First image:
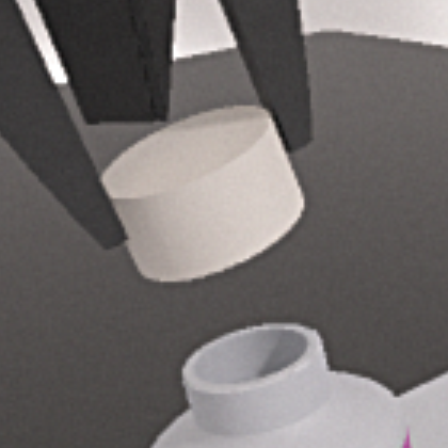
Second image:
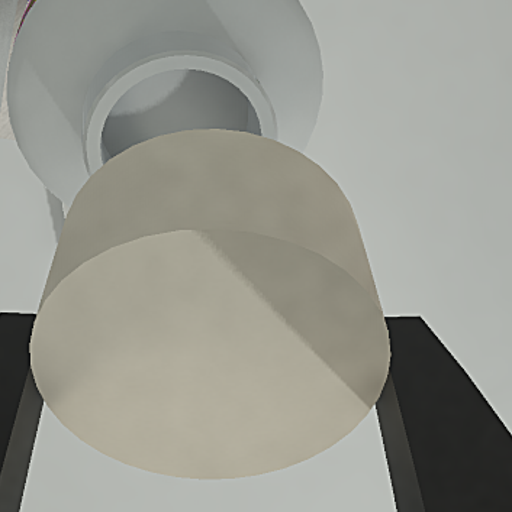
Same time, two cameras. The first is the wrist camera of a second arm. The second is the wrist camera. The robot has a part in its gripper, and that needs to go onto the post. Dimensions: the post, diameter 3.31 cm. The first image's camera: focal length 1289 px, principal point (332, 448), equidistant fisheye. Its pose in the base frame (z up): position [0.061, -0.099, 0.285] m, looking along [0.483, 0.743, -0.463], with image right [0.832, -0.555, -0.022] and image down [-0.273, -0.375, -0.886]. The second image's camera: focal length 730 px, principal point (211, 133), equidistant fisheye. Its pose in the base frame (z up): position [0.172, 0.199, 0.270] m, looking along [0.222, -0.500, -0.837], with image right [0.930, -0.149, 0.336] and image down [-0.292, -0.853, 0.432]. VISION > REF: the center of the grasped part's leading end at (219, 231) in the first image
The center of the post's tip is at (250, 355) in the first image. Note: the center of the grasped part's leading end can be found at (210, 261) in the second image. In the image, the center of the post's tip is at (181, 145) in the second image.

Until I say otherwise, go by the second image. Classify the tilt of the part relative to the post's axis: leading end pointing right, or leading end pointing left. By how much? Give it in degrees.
right, 10 degrees

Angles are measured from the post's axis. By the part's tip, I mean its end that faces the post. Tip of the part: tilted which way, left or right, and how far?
10° to the right

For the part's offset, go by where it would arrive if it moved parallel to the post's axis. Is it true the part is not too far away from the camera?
No

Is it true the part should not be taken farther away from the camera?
Yes

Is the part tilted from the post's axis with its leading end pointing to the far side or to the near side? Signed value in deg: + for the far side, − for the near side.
-1
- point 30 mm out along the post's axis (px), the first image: (218, 235)
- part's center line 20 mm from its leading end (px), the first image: (185, 152)
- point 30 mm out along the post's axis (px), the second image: (209, 243)
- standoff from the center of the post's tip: 31 mm
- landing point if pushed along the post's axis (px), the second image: (182, 156)
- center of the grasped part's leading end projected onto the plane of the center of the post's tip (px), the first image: (253, 358)

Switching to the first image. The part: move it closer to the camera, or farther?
Farther

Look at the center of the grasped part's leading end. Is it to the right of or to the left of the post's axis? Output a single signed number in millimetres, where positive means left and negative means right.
0
